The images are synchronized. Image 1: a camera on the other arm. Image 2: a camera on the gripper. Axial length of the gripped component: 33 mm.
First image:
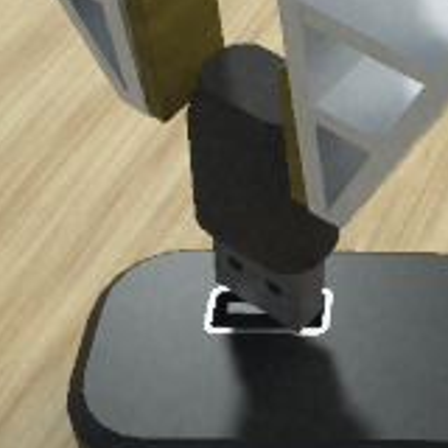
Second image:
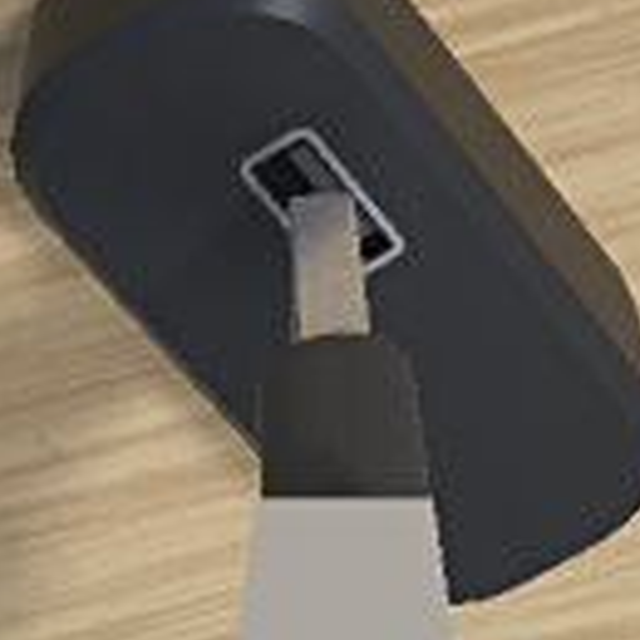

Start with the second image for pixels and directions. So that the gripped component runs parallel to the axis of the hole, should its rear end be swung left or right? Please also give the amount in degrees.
Left, 1°
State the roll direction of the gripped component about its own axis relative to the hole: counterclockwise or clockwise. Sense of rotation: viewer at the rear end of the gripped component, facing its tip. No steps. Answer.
Clockwise
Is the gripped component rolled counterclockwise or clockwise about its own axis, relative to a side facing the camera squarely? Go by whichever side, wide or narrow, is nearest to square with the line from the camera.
Clockwise
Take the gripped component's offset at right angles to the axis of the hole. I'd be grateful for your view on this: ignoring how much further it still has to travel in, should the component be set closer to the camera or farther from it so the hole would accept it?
closer
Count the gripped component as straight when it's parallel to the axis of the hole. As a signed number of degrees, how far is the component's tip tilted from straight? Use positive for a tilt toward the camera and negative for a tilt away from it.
+3°
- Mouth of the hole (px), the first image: (269, 310)
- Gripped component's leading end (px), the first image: (269, 294)
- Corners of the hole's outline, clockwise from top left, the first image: (216, 291), (326, 293), (322, 329), (209, 328)
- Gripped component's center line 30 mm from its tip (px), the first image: (263, 104)
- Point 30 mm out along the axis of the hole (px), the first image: (248, 124)
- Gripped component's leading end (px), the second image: (320, 258)
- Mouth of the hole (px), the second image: (323, 207)
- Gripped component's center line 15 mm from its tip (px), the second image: (339, 467)
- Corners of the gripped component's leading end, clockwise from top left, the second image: (288, 194), (353, 189), (352, 320), (289, 325)
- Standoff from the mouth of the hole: 3.8 mm
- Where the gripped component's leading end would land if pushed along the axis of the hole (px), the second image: (318, 216)
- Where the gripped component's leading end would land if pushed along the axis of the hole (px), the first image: (271, 315)
